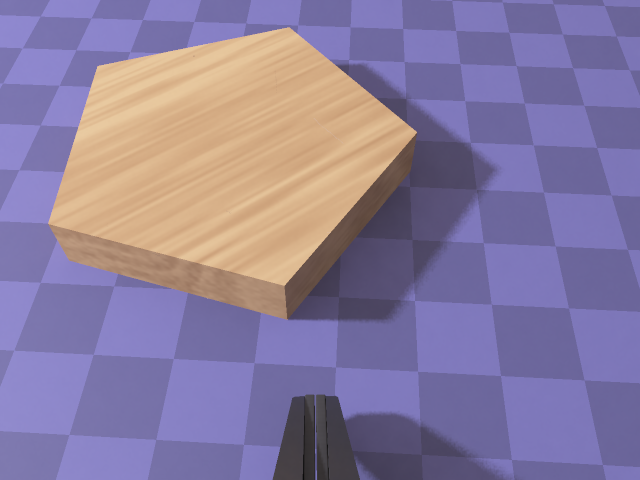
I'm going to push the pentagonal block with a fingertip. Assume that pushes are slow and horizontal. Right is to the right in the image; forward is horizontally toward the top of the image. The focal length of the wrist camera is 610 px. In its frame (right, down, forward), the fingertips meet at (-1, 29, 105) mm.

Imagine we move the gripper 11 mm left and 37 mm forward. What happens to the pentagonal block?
It slides along with almost no turn.

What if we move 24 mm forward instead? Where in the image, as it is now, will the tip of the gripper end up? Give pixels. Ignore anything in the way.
(313, 288)

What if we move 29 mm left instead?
(147, 406)
